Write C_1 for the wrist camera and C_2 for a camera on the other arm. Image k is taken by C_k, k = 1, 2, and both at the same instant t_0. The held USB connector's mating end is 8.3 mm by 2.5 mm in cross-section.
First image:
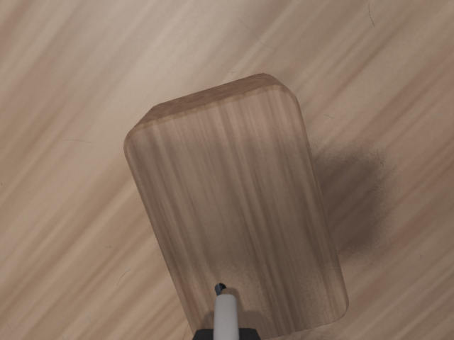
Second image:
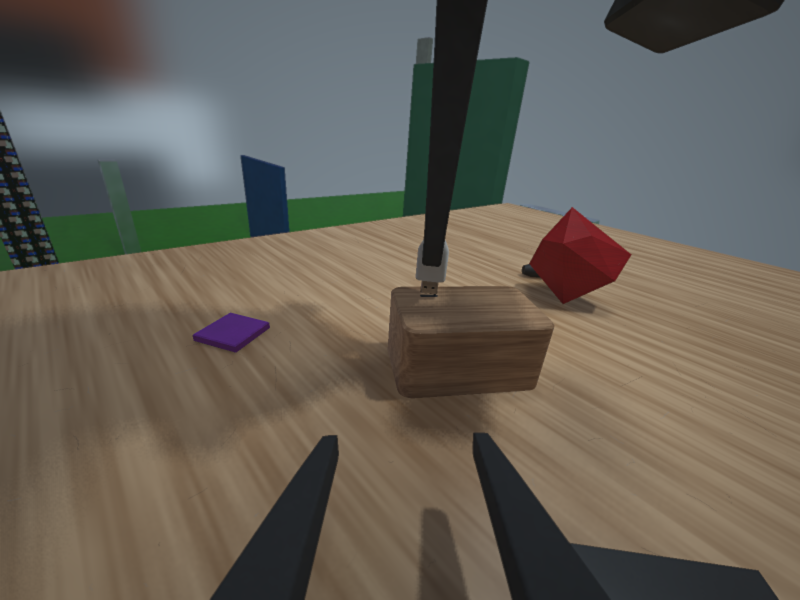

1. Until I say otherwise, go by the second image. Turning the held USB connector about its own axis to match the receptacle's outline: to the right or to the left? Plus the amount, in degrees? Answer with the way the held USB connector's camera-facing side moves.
16 degrees right
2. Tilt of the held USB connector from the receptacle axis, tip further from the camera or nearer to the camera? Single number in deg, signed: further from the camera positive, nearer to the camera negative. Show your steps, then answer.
Tip at [428, 292]
10 mm back along its center line: [430, 273]
If it were straight, that would be at [430, 273]
The difference has a component of 0.0 px nearer to the camera
At about 0.78 px/mm, that's 0.0 / 0.78 = 0.0 mm
Its rear end leans asin(0.0 / 10) = 0° that way
So: 0
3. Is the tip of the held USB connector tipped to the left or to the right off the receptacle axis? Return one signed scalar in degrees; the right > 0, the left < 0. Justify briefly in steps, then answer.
Tip at [428, 292]
10 mm back along its center line: [430, 273]
If it were straight, that would be at [430, 273]
The difference has a component of 0.0 px to the left
At about 2.13 px/mm, that's 0.0 / 2.13 = 0.0 mm
Its rear end leans asin(0.0 / 10) = 0° that way
So: 0
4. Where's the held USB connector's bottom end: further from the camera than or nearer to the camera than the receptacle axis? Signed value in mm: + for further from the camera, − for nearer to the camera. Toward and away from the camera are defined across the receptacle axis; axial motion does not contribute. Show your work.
The second image: tip at [428, 292], receptacle at [428, 295]
The first image: tip at [225, 301], receptacle at [223, 297]
Let g be the gap along the axis, d the offset away from the second image's camera, and s the offset to the right in the second image
s ≈ -0.2 mm
In the second image it looks 1.4 mm out along the axis: 0.91 g + 0.42 d = 1.4
In the first image it looks 0.6 mm across the axis (right is positive): -1.0 d = 0.6
Solving: g = 1.8 mm, d = -0.6 mm
So: -0.6
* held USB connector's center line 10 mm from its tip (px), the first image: [226, 324]
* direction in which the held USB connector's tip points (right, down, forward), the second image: [-0.08, 0.89, 0.46]
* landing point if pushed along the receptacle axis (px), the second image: [428, 296]
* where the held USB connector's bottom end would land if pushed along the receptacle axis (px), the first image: [225, 297]
